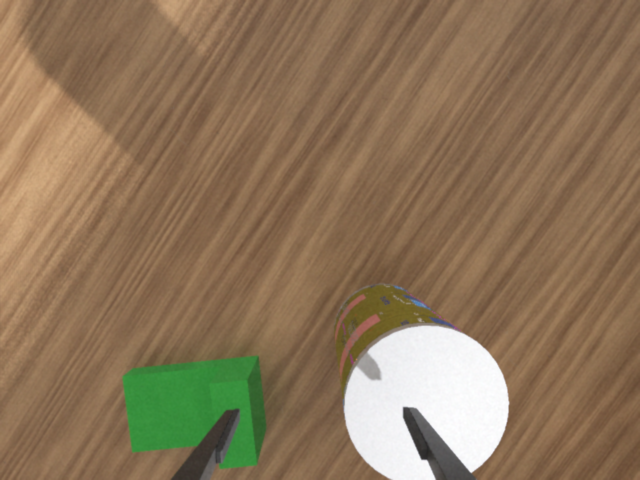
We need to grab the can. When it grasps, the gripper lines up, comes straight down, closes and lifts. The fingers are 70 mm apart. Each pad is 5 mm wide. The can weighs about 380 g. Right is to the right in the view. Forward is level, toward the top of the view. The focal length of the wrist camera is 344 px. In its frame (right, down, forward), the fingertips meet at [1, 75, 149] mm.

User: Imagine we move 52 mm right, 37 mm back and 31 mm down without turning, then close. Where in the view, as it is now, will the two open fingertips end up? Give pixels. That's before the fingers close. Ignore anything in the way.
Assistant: [352, 449] and [485, 447]

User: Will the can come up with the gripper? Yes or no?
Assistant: No

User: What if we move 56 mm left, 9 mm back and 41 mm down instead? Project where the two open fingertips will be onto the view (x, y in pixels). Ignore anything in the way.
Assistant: [156, 388] and [283, 387]

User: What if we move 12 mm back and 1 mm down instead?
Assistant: [241, 439] and [401, 436]
